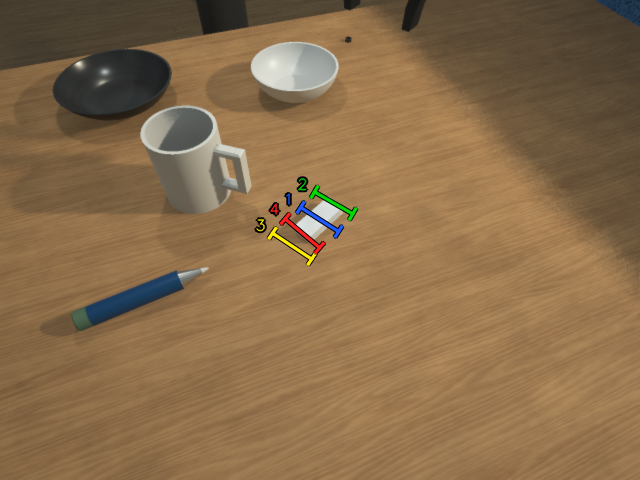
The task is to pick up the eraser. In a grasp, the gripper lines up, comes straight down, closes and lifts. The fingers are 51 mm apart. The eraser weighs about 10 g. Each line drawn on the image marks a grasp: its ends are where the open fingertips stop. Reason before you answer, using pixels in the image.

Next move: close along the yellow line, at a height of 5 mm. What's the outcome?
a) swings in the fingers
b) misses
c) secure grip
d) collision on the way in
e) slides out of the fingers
Open fingertips: (272, 233) and (311, 259)
Way in: clear.
Between the pads: nothing. They close 8 mm to the side of it.
Answer: b
